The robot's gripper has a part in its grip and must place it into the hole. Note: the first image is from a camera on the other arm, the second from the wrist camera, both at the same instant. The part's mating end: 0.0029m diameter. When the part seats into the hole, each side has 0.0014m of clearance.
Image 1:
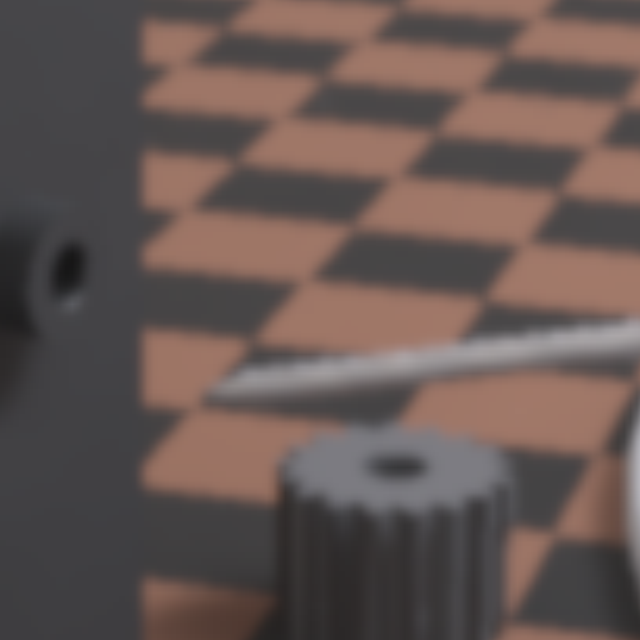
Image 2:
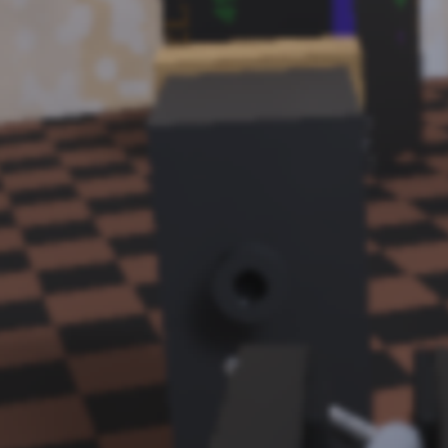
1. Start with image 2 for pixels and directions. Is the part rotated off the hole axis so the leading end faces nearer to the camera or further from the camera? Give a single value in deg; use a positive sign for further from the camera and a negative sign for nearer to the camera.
+15

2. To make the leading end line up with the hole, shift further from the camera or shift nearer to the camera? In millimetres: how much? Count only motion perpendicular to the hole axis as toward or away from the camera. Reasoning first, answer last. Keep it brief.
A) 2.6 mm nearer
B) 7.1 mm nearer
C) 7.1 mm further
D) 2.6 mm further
Image 2: leading end at (229, 363), hole at (249, 287)
Image 1: leading end at (200, 394), hole at (69, 274)
Let g be the gap along the axis, d the offset away from image 2's camera, and s the offset to the right in image 2
s ≈ -2.5 mm
In image 2 it looks 11.7 mm out along the axis: 0.32 g + 0.95 d + 0.02 s = 11.7
In image 1 it looks 12.9 mm out along the axis: 0.84 g + 0.15 d + 0.52 s = 12.9
Solving: g = 15.6 mm, d = 7.1 mm
Answer: B

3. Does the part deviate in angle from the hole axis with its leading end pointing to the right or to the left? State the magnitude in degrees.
13° left
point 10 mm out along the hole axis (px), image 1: (166, 295)
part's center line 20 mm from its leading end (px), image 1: (426, 367)
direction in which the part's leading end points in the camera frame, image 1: [-0.95, 0.13, 0.27]
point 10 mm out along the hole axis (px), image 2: (248, 308)
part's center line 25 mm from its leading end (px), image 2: (269, 386)
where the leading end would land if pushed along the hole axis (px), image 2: (231, 327)
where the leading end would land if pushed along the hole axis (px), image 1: (47, 359)

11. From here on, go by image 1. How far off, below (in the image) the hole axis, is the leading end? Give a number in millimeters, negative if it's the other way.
+7.5
